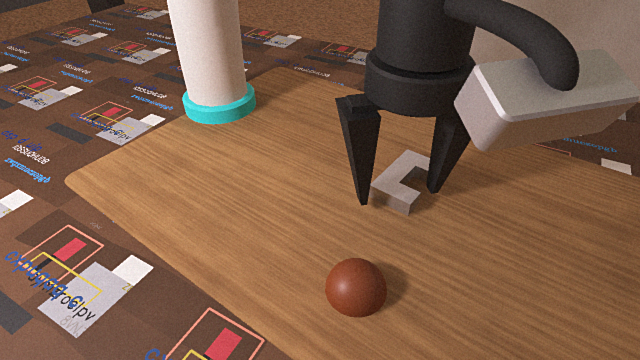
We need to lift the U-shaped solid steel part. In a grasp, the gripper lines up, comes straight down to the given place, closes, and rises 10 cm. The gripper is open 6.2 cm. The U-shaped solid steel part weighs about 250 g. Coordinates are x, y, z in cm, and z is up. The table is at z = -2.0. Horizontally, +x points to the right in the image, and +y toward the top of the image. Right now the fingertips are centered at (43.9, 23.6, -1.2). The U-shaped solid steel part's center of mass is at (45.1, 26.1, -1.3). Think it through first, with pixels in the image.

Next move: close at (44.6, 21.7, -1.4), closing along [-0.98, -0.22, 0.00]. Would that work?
Open fingertips: (374, 217) and (440, 206)
Their height above the table: 0.6 cm
Way in: clear.
The fingers overlap it by 0.8 cm from their tips.
They meet a corner or a slope.
That's too steep for friction to hold.
Answer: No
